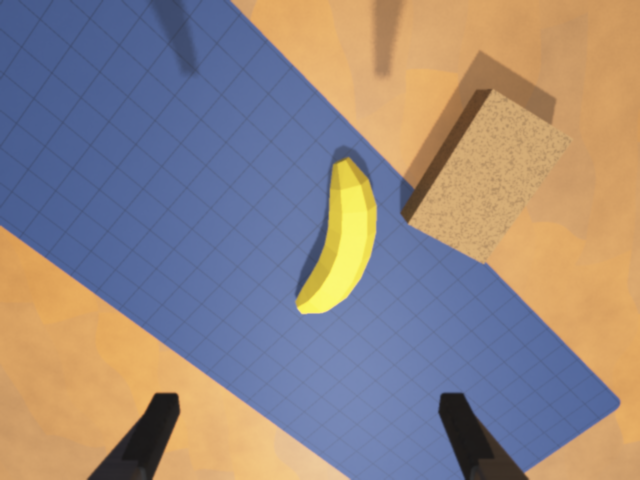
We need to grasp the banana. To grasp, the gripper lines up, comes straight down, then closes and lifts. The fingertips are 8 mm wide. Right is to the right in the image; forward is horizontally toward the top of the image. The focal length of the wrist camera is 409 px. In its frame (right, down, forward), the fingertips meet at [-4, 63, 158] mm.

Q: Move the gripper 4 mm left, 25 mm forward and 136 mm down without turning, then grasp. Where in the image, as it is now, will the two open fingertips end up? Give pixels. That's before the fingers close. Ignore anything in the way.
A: [231, 231] and [378, 232]

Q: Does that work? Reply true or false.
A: true

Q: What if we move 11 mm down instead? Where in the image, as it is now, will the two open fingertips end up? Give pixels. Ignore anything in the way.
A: [188, 383] and [430, 383]

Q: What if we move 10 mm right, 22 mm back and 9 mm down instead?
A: [216, 430] and [451, 430]

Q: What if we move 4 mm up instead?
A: [176, 410] and [442, 410]

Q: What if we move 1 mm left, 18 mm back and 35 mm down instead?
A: [205, 381] and [413, 381]

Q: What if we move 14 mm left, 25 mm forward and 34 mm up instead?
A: [83, 416] and [434, 416]

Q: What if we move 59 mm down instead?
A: [215, 322] and [406, 323]

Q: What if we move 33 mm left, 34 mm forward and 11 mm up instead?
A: [57, 345] and [359, 346]
